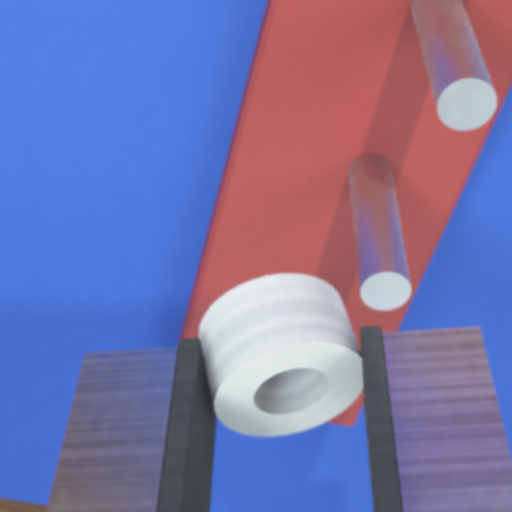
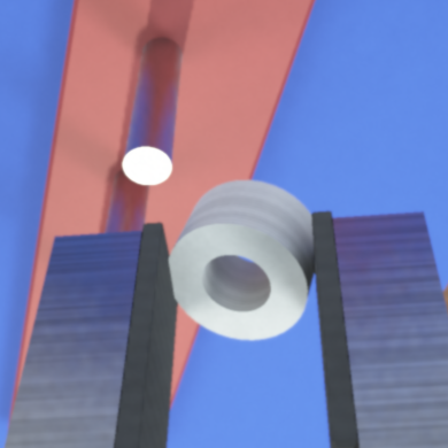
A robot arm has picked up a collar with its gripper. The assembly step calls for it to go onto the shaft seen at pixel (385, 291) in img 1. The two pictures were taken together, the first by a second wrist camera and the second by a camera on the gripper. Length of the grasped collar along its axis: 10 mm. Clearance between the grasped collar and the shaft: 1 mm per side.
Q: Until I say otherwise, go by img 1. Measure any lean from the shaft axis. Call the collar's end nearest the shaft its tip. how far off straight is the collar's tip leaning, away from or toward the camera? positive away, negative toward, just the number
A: -10°
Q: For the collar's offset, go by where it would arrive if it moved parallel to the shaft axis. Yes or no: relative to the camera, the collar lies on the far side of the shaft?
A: No
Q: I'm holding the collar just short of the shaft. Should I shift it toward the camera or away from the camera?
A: I should shift it away from the camera.
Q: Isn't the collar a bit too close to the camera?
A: Yes
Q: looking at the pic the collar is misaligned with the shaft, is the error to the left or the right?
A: to the left
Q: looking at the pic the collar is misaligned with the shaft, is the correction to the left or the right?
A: to the right
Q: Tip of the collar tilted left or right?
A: Left
